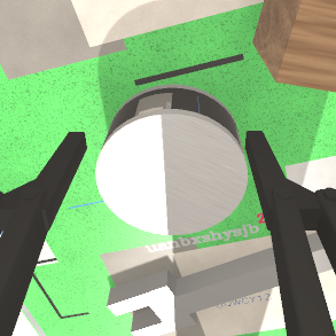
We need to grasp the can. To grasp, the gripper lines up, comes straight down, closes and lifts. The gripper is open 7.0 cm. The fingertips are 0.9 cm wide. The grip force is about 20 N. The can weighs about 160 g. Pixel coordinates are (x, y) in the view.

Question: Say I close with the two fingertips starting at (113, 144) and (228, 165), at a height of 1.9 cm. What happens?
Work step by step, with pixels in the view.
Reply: Way in: a finger hits the can at (99, 153).
Answer: A finger hits the can on the way in.
